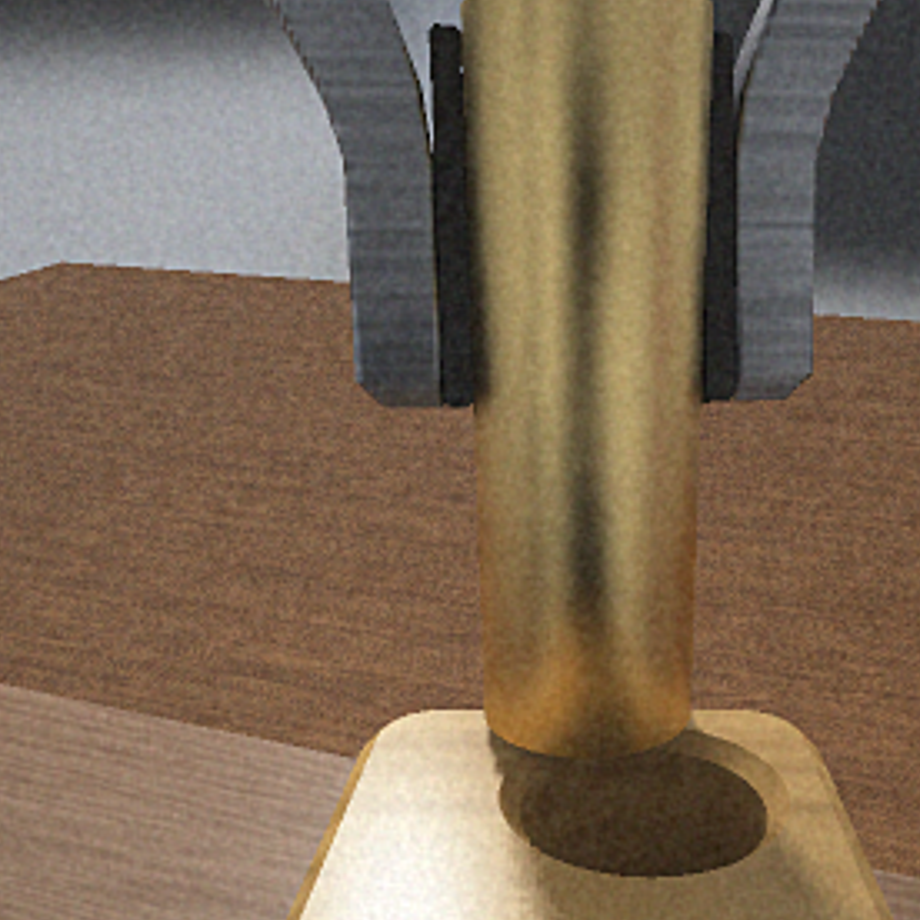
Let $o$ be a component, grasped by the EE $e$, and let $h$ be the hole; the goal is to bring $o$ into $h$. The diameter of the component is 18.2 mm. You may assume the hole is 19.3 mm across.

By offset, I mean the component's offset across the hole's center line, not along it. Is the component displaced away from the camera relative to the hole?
Yes
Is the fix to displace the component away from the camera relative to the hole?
No
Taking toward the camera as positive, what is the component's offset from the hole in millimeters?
-11.8 mm
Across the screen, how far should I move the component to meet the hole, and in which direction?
4.6 mm to the right
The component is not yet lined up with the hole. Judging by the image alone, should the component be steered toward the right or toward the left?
Toward the right
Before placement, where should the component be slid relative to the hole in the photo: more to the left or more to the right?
It should be slid more to the right.
